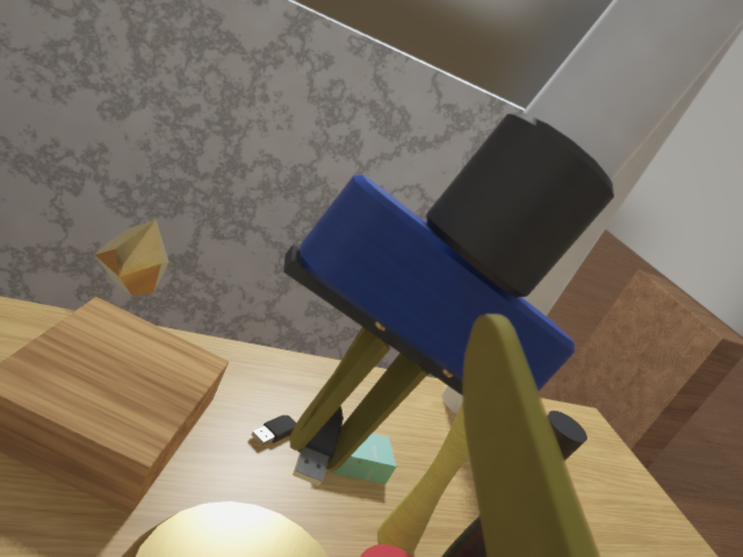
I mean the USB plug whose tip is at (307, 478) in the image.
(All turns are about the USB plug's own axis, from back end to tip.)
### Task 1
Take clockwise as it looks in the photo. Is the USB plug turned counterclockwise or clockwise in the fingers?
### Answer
Counterclockwise
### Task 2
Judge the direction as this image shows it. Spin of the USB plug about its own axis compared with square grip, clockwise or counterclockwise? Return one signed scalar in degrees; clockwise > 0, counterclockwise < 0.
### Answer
-15
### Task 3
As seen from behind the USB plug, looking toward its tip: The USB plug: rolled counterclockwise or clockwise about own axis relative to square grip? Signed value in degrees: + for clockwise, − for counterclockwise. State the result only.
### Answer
15
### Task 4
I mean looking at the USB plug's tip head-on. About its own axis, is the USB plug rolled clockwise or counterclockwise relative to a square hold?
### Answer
Counterclockwise
